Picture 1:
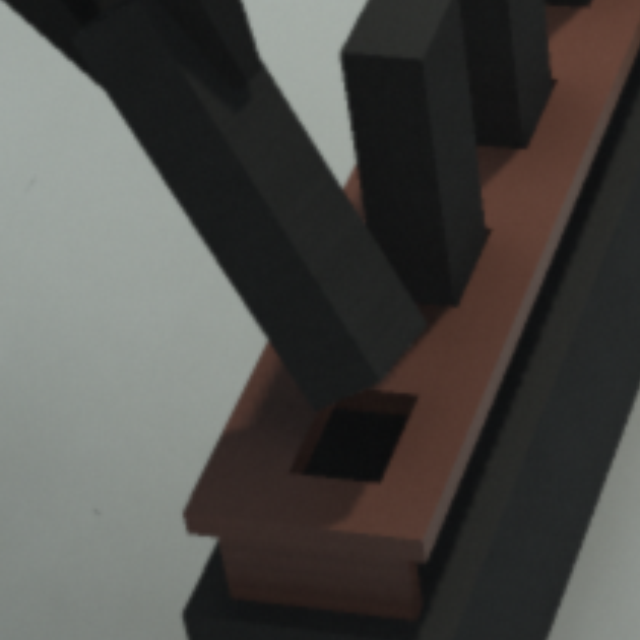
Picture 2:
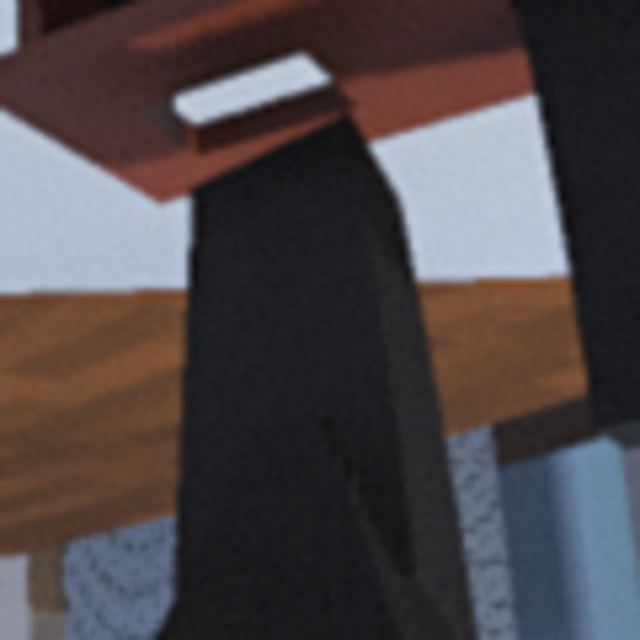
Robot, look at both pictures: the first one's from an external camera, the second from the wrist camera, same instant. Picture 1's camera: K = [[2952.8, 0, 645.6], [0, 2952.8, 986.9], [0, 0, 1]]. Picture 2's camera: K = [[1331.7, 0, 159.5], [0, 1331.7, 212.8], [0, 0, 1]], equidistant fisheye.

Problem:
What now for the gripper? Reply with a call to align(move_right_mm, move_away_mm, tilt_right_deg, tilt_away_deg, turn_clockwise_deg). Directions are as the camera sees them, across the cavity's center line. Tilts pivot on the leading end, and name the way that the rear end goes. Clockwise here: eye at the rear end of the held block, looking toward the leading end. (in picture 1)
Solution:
align(-3.9, -1.9, 23, -25, -1)
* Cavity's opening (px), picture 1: (354, 433)
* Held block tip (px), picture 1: (372, 368)
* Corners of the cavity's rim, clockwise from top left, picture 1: (329, 385), (419, 395), (380, 483), (288, 473)
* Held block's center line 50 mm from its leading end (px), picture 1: (167, 48)
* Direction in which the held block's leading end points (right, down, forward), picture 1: [0.50, 0.76, 0.41]
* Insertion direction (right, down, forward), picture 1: [0.06, 0.64, 0.77]
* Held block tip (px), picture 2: (297, 193)
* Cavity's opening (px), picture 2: (247, 109)
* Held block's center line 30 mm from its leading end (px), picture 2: (311, 390)
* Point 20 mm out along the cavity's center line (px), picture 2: (265, 292)
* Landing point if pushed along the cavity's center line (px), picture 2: (287, 110)
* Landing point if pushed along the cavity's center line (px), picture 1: (380, 421)
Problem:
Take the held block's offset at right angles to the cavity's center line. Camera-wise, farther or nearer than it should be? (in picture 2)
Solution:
Farther
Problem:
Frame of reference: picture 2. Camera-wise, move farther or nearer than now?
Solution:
Nearer
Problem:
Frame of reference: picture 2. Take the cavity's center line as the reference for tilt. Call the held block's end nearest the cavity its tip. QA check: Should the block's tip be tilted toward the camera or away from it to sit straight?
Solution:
The tip should be tilted 33.9° toward the camera.
